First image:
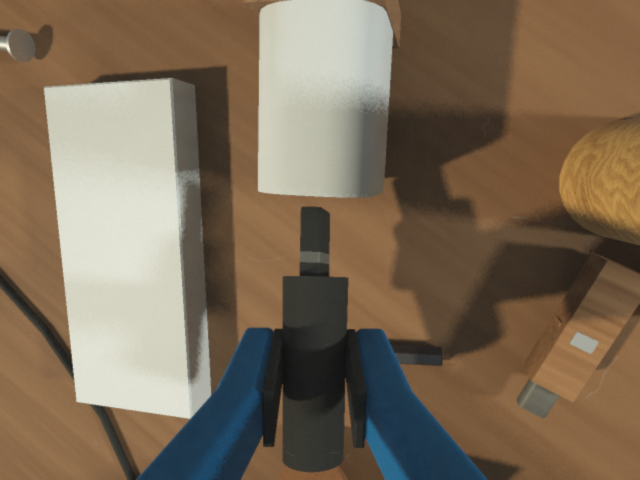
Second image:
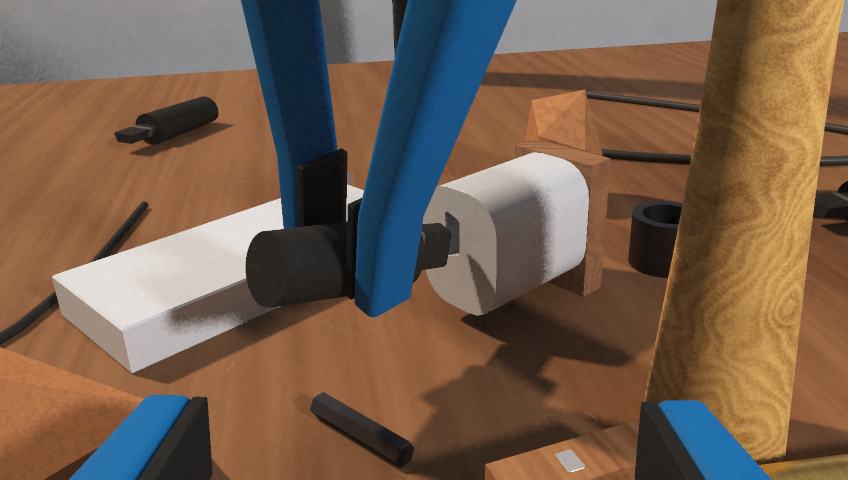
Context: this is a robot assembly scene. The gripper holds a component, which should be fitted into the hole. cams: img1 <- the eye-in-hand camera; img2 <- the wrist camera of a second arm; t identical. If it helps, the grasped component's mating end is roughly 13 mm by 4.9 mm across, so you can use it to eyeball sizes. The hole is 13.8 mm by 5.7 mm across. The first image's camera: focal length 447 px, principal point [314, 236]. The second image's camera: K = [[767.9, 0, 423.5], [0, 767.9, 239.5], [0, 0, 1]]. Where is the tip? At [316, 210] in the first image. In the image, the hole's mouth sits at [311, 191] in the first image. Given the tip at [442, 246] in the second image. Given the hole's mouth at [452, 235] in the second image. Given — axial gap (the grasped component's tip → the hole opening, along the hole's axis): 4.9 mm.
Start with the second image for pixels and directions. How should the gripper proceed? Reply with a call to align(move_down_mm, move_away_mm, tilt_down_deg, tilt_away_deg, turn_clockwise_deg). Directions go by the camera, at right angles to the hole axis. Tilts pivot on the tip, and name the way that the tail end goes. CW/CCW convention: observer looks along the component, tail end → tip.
align(-1.8, 0.2, 10, 13, 1)
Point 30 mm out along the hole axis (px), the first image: [308, 304]
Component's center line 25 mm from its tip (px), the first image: [315, 308]
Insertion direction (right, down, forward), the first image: [0.03, -0.98, -0.17]
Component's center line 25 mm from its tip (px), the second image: [380, 254]
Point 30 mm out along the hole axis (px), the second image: [369, 270]
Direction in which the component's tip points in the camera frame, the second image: [0.66, -0.07, 0.75]
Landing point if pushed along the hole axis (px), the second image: [455, 241]
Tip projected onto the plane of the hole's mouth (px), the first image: [317, 191]
